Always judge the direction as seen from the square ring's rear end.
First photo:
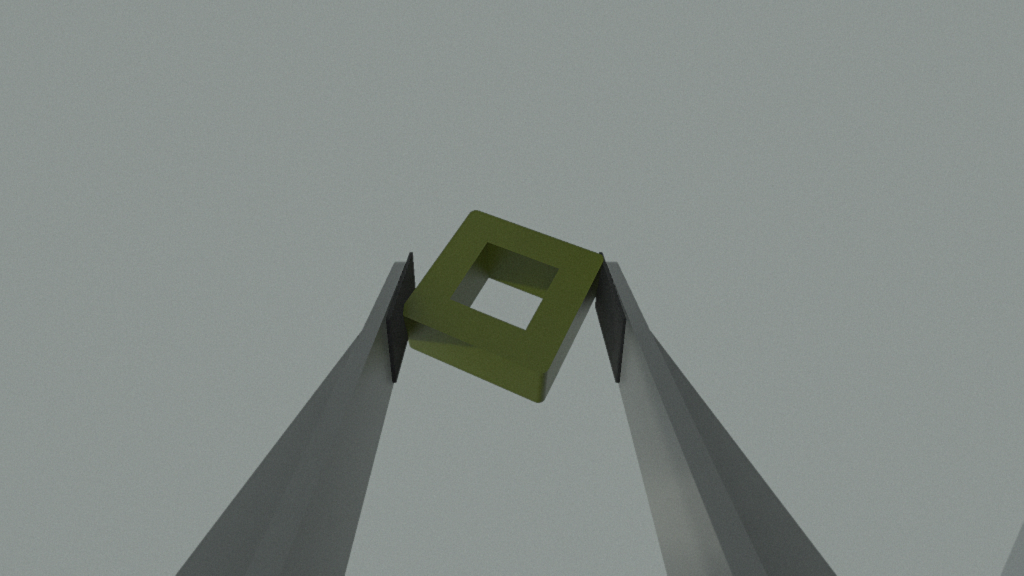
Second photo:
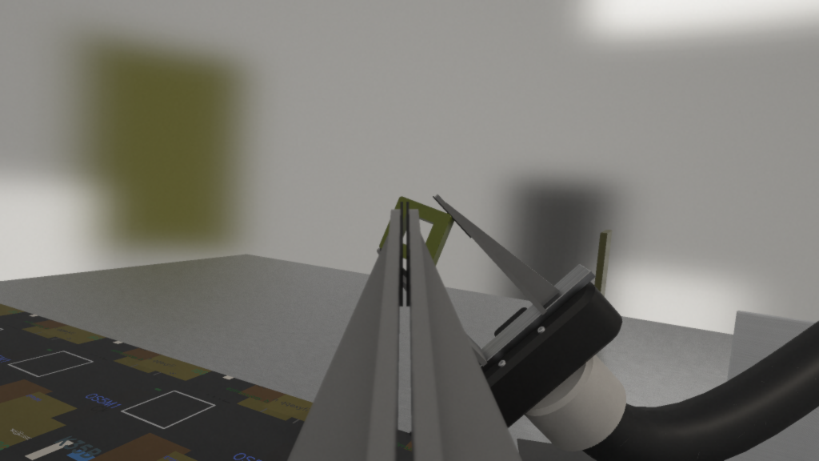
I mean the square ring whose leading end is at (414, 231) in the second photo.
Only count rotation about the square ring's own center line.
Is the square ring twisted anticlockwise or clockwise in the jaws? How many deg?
Clockwise, 26°

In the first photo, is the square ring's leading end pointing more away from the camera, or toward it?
Away
